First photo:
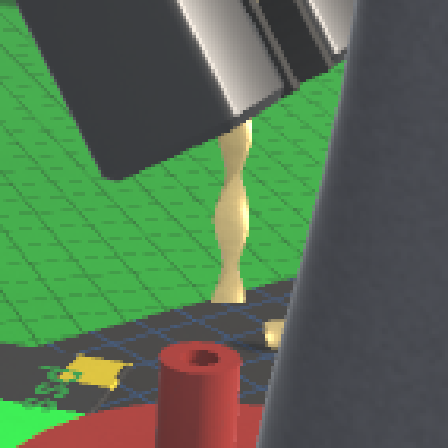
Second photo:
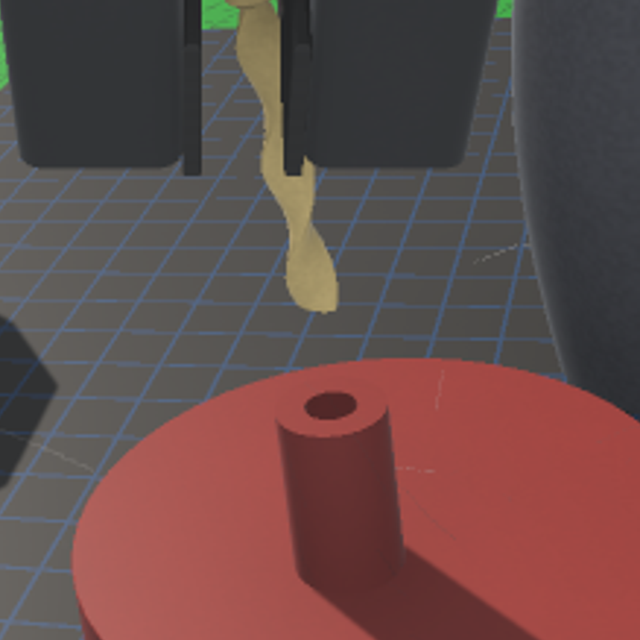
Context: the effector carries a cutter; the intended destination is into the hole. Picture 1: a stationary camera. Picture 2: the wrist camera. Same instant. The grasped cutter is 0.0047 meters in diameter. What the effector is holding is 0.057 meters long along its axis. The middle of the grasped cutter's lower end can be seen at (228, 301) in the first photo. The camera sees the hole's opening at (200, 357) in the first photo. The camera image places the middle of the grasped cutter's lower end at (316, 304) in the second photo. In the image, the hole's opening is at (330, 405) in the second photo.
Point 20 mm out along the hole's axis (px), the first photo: (209, 211)
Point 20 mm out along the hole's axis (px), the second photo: (307, 209)
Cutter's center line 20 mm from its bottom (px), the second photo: (276, 114)
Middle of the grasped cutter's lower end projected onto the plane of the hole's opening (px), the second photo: (325, 385)
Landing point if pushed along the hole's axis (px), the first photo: (224, 364)

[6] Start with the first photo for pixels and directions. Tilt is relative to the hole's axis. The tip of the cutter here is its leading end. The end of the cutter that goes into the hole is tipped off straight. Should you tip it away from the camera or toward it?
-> away

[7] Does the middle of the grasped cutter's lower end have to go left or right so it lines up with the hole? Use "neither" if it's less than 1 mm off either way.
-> Left

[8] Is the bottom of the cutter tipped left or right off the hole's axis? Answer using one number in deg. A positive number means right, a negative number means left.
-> 1.3

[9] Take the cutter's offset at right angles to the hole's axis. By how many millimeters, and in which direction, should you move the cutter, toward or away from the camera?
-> 1.8 mm away from the camera

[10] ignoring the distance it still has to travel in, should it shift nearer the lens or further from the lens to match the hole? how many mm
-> further from the lens, 1.8 mm

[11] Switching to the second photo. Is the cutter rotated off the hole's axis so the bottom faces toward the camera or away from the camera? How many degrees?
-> Away, 4.4°

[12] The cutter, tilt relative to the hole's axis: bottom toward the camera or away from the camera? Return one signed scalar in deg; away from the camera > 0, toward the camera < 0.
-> 4.4

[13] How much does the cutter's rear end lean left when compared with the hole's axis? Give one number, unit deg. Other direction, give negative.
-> 4.3

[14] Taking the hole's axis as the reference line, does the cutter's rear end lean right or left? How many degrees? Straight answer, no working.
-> Left, 4.3°
